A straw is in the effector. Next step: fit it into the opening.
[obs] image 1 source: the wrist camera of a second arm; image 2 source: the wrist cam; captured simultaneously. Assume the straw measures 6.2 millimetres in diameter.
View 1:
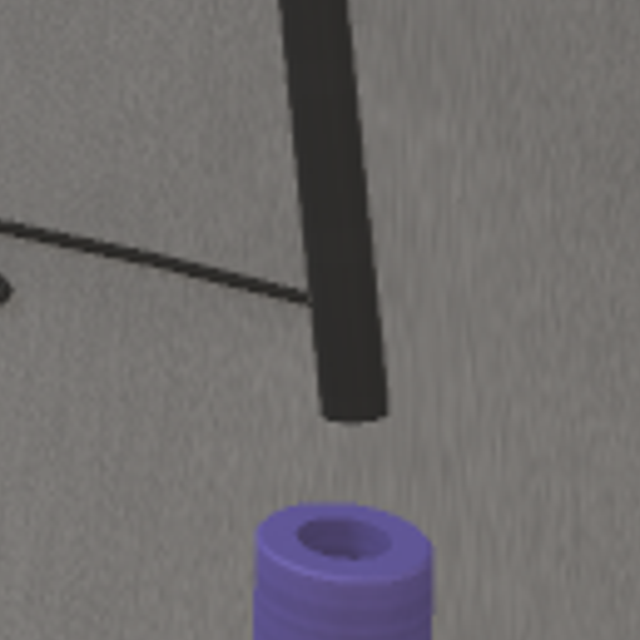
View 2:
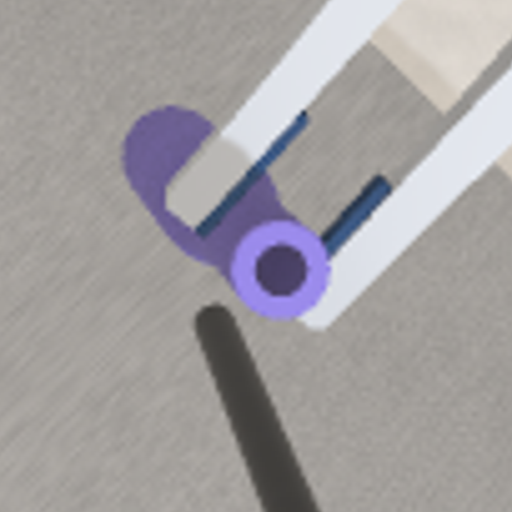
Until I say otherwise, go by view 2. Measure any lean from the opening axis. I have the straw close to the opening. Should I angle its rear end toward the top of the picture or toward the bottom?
Top

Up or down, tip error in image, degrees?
Up 8°

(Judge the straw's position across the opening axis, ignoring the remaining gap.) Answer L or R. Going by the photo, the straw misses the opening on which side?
L

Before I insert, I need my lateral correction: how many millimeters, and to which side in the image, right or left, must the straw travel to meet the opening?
10.7 mm, right

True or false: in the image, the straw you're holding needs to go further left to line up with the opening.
False

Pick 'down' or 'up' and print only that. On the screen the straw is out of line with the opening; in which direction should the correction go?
up

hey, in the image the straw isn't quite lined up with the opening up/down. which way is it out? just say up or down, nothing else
down
